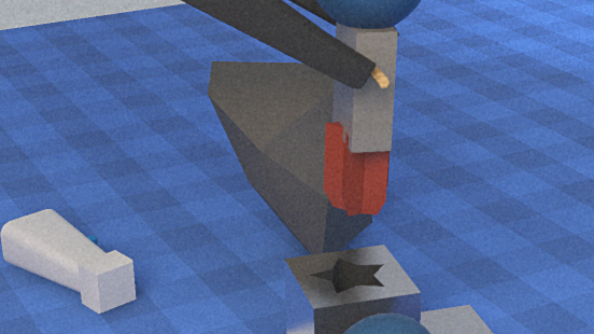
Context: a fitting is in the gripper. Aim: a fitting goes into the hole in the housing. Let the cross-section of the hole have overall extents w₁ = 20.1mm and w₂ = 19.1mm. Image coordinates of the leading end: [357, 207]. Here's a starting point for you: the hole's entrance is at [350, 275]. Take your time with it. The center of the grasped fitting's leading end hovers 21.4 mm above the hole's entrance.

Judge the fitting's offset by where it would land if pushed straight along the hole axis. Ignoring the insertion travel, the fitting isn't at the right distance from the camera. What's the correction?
Move it farther from the camera.
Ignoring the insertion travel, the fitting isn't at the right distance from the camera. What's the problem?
It's too close to the camera.
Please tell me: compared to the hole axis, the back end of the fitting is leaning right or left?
Right
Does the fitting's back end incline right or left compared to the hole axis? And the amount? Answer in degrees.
Right, 3°
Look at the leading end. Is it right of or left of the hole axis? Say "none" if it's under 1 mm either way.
Right
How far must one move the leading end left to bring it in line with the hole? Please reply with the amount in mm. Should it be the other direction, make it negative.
1.8
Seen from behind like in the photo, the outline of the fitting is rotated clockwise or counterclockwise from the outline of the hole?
clockwise
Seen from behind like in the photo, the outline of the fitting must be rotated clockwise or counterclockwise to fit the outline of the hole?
counterclockwise
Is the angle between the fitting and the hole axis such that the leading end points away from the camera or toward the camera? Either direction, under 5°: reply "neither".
neither
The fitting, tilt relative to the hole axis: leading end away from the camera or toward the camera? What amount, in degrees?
Toward, 1°
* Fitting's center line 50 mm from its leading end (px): [367, 2]
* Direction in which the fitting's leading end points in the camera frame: [-0.03, 0.92, 0.39]
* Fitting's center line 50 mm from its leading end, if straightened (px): [356, 3]
